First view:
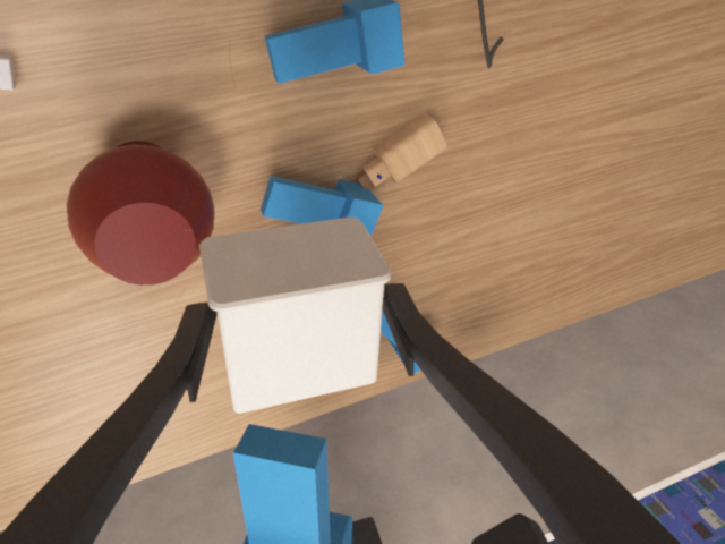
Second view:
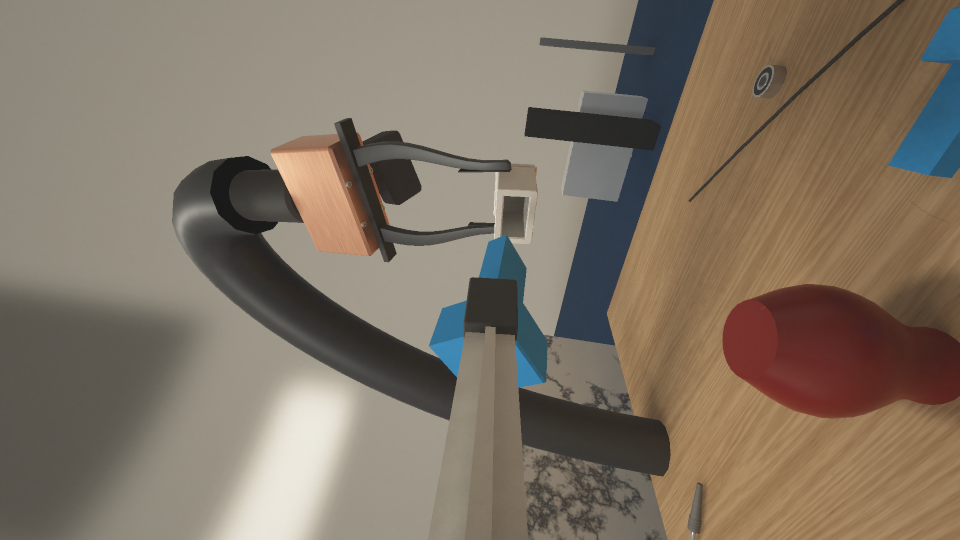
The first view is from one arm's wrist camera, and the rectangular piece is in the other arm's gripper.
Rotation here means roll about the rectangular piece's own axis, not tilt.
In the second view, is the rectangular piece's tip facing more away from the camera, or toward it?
Away
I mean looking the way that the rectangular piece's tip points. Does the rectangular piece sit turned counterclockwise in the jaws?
Yes
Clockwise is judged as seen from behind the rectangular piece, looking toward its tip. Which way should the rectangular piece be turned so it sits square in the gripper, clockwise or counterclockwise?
Clockwise
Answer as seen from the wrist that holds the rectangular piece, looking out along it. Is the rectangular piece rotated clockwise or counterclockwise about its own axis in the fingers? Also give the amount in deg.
31° counterclockwise
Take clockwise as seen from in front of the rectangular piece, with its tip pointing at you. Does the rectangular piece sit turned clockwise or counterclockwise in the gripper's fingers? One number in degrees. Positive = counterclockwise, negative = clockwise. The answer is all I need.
-31
